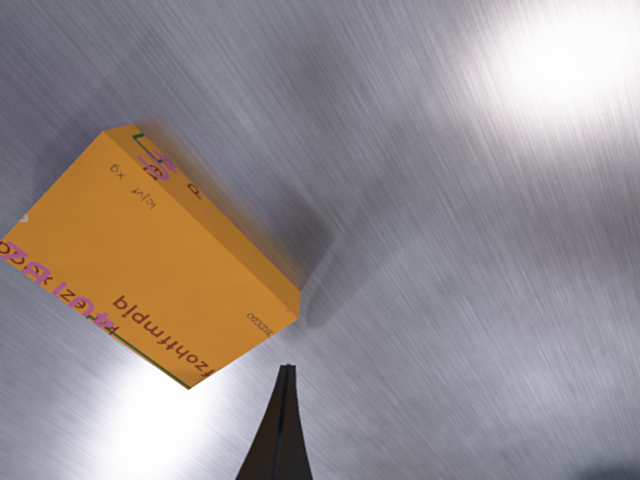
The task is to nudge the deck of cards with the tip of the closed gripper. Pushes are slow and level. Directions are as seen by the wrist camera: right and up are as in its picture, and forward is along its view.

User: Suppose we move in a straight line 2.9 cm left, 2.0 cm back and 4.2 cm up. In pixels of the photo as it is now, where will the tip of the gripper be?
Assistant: (209, 286)

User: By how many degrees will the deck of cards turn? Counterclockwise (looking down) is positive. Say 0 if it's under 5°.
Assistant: 17
